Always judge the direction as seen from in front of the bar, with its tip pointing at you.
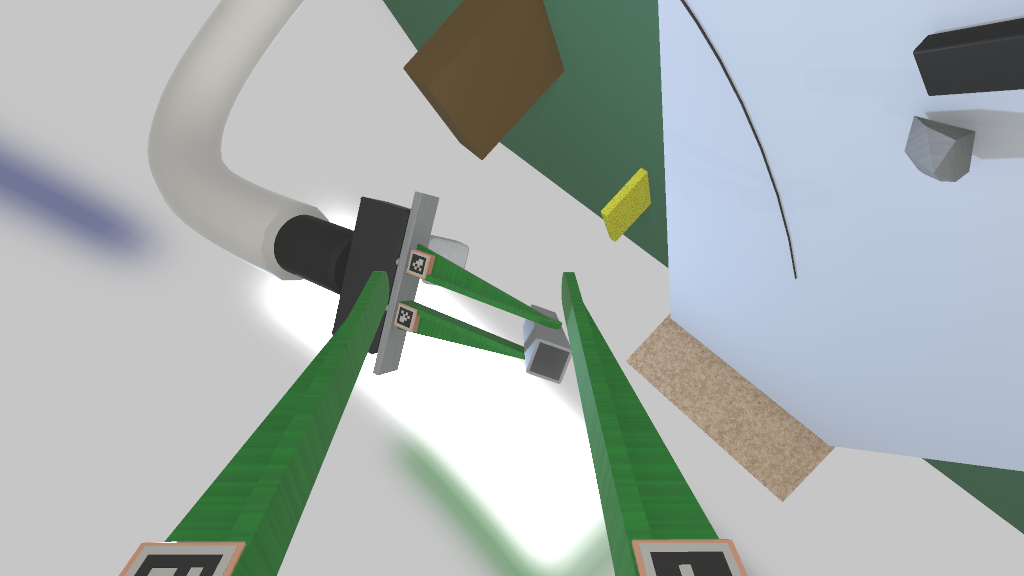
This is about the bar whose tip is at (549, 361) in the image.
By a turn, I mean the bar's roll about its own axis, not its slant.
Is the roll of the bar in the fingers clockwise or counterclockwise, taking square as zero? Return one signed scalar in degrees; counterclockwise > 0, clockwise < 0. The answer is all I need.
-4
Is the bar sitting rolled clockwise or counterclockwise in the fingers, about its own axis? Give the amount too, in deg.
4° clockwise
